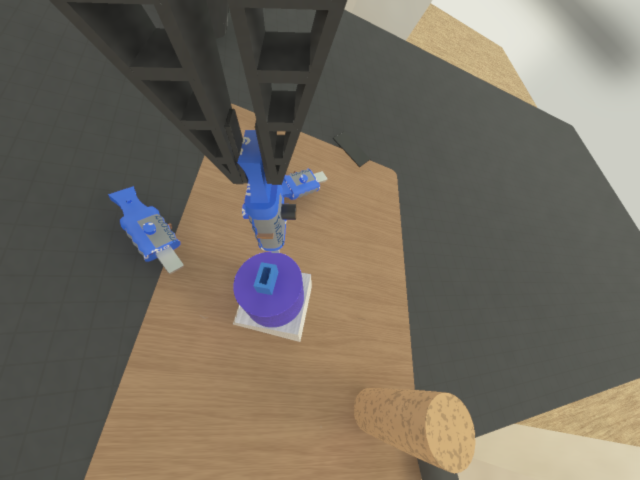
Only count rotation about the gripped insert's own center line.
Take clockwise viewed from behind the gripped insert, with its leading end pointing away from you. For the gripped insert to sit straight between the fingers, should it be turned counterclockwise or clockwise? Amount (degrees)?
1 degree counterclockwise
